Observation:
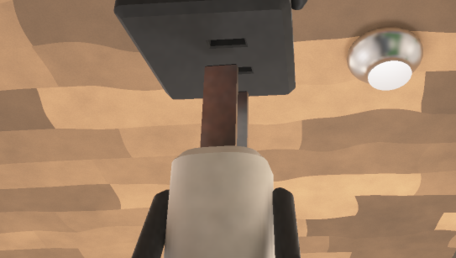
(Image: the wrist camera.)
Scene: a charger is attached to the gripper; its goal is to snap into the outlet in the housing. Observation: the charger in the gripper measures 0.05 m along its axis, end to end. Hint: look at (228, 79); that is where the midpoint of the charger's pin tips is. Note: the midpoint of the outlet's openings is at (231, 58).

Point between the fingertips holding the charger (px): (224, 196)
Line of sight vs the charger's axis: 64 degrees
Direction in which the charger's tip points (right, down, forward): [-0.02, -0.88, 0.48]
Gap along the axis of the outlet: 8 mm
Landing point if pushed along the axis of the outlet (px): (229, 48)
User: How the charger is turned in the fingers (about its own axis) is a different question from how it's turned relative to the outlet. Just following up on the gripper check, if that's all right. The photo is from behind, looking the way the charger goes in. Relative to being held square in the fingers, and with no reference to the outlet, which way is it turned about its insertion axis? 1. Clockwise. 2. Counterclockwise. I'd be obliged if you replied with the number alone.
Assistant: 2
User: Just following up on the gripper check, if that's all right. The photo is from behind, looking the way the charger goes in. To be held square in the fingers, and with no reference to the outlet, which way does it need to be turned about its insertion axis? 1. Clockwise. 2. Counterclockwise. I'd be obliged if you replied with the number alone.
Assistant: 1
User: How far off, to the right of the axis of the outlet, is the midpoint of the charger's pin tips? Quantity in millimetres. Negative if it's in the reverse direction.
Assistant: -1
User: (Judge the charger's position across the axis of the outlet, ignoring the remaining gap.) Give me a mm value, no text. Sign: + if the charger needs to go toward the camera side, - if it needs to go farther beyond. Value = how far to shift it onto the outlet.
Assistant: -4
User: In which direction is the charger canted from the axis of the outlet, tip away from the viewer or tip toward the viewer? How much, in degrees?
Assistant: 0 degrees
